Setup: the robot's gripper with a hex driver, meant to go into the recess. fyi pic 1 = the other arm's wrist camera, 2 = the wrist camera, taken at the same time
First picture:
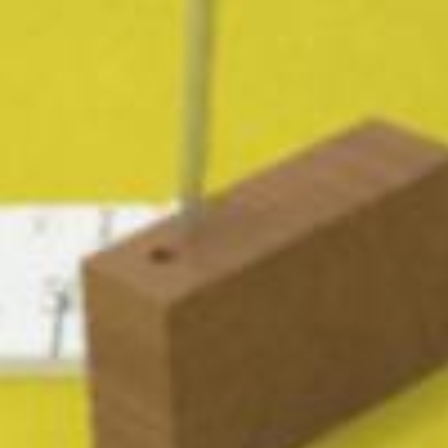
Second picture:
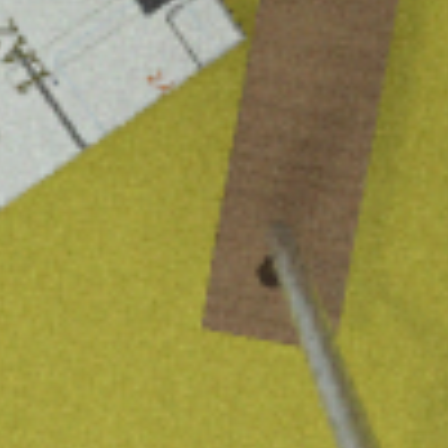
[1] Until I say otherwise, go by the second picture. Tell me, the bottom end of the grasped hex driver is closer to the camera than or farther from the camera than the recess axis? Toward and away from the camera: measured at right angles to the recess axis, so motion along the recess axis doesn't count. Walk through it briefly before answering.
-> The second picture: tip at (278, 234), recess at (273, 272)
The first picture: tip at (189, 229), recess at (163, 255)
Let g be the gap along the axis, d the offset away from the second picture's camera, and s the offset to the right in the second picture
s ≈ 0.5 mm
In the second picture it looks -4.5 mm out along the axis: 0.31 g + 0.95 d = -4.5
In the first picture it looks 3.3 mm out along the axis: 0.87 g - 0.39 d - 0.32 s = 3.3
Solving: g = 1.6 mm, d = -5.3 mm
So: closer
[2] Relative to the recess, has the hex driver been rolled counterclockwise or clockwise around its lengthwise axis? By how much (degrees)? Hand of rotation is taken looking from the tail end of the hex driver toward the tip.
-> Can't tell exactly from this view: somewhere between 18° clockwise and 18° counterclockwise. A closer look or another angle would help.
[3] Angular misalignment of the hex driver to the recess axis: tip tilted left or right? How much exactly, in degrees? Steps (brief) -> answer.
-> Tip at (278, 234)
50 mm back along its center line: (344, 411)
If it were straight, that would be at (275, 401)
The difference has a component of 69.7 px right
At about 10.87 px/mm, that's 69.7 / 10.87 = 6.4 mm
Its tail end leans asin(6.4 / 50) = 7° that way, so its tip points left
So: 7° left
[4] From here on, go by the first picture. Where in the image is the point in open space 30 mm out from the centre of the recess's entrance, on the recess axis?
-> (151, 53)
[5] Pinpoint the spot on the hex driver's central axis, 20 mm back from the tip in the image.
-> (196, 104)
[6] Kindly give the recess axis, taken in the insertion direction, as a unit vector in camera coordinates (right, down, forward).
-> [0.12, 0.92, 0.39]
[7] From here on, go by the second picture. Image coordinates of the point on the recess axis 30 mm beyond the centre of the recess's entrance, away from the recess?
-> (271, 366)
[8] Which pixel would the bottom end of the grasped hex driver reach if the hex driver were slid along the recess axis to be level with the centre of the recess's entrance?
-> (278, 230)
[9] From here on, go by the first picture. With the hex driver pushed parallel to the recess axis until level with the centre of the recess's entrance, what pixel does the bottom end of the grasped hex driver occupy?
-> (190, 240)
